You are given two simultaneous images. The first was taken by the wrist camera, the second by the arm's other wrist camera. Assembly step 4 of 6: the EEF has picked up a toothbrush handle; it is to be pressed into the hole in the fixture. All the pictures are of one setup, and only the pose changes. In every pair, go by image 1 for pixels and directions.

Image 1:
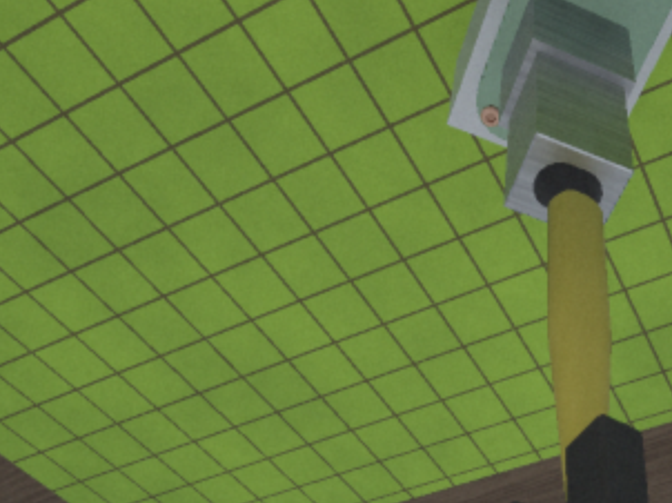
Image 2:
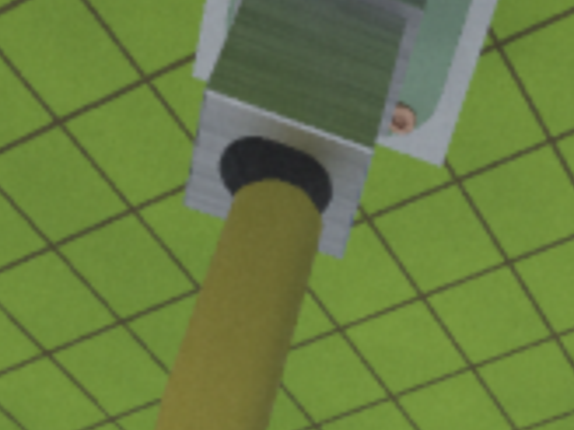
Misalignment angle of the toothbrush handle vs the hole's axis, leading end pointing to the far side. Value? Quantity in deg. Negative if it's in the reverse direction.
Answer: 0
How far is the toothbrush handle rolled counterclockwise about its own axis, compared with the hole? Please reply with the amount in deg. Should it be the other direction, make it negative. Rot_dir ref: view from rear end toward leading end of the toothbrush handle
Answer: 0
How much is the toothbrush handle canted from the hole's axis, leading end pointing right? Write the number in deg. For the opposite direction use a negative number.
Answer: 0

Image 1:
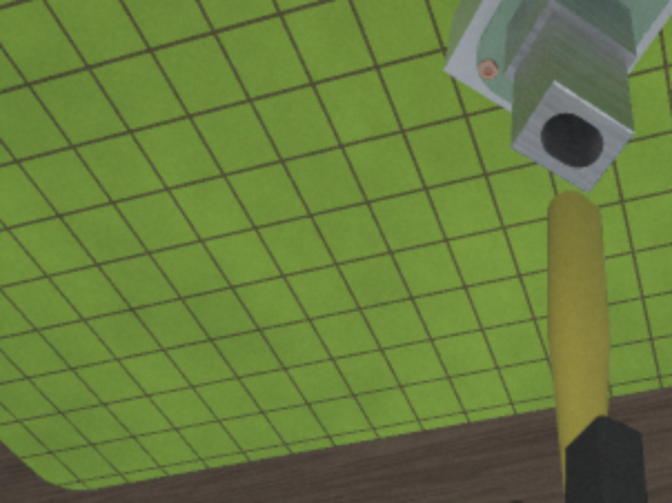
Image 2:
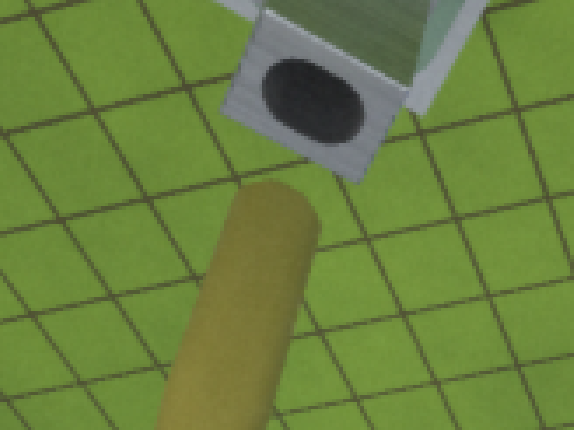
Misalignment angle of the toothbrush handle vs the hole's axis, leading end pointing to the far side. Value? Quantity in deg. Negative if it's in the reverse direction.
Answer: 0
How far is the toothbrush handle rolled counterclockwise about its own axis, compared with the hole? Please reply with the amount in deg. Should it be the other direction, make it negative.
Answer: 0
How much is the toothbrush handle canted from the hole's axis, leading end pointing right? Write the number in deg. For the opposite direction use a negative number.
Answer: 0

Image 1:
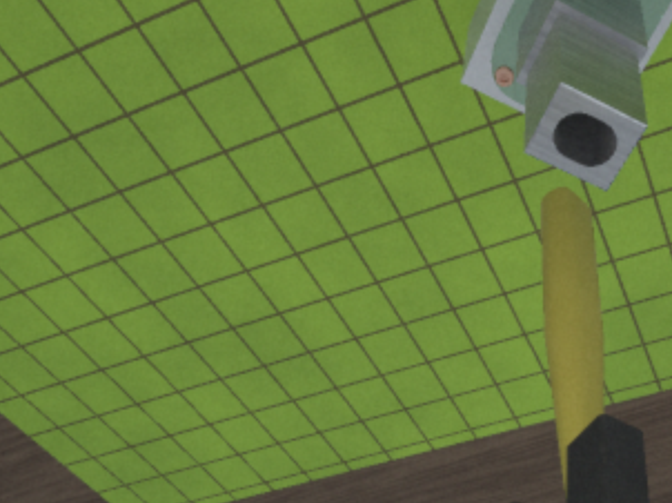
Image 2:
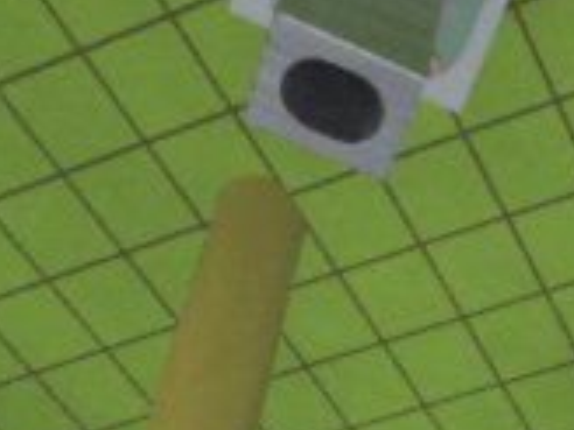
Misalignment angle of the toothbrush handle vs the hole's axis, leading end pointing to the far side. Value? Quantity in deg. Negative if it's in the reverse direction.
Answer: -1
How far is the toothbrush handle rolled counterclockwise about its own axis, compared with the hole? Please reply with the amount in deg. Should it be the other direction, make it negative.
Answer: -18
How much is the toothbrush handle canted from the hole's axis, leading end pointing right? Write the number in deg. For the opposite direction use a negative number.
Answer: -1

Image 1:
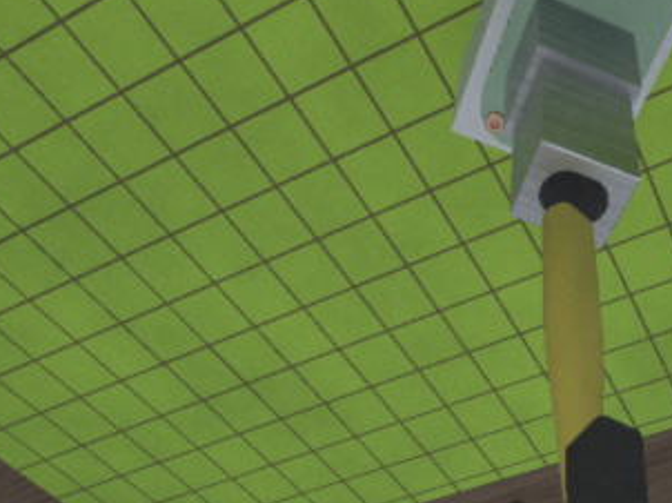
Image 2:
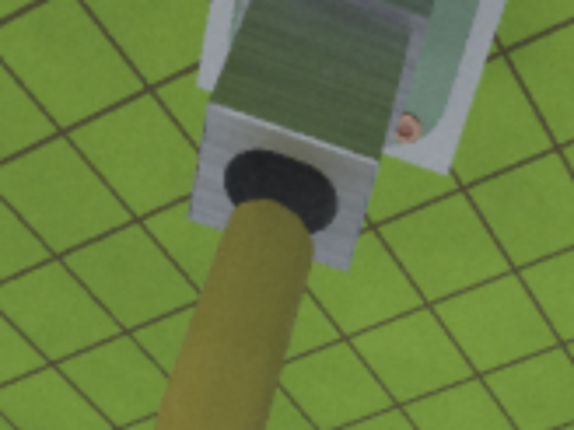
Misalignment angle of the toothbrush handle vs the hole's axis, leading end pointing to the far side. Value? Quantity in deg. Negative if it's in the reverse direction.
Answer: +2
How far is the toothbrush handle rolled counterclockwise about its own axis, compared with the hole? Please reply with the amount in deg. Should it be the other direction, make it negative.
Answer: -18
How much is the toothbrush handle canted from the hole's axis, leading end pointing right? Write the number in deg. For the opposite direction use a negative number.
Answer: -1

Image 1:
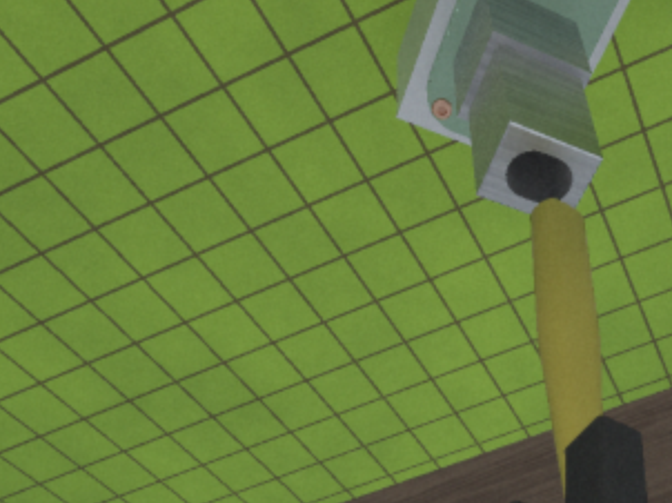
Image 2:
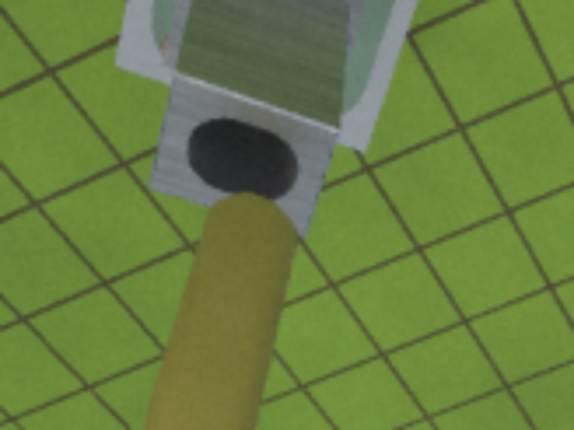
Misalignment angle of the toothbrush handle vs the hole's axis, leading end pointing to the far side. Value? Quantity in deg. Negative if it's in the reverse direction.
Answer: +2
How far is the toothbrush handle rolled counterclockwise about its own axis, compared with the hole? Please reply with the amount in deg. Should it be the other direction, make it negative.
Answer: 0
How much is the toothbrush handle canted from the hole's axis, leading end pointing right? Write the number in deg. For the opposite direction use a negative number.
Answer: +3
